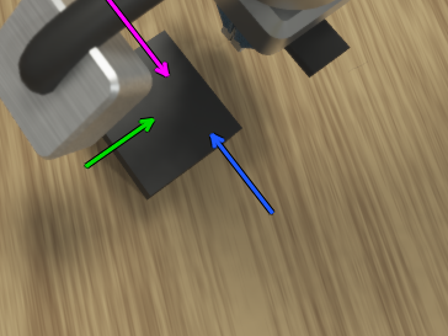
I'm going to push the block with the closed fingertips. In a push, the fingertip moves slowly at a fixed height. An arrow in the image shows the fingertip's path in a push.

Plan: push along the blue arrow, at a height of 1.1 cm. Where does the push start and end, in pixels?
From (271, 212) to (212, 135)

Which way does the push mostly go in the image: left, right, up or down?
up

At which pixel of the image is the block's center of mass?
(155, 118)

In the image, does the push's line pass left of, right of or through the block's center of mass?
Right of it

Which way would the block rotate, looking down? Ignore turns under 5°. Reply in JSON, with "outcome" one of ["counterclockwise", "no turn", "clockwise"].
{"outcome": "counterclockwise"}
